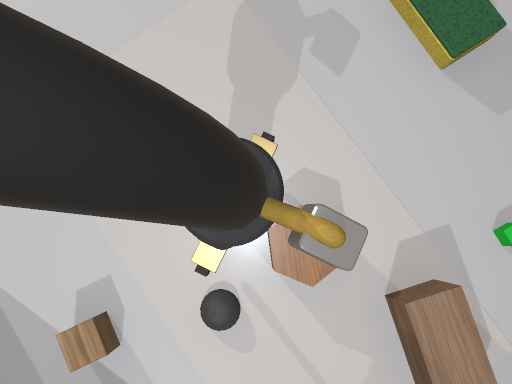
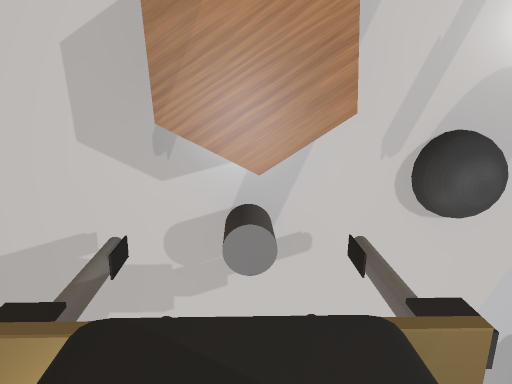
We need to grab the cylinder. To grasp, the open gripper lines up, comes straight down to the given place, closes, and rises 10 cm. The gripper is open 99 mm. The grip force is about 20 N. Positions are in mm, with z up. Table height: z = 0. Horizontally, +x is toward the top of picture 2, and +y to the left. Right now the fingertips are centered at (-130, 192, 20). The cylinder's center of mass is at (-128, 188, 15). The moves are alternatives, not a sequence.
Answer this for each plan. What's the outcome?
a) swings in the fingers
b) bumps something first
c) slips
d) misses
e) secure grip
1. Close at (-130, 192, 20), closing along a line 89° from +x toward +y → e
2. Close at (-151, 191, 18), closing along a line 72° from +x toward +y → d
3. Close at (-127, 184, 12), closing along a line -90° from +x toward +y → e
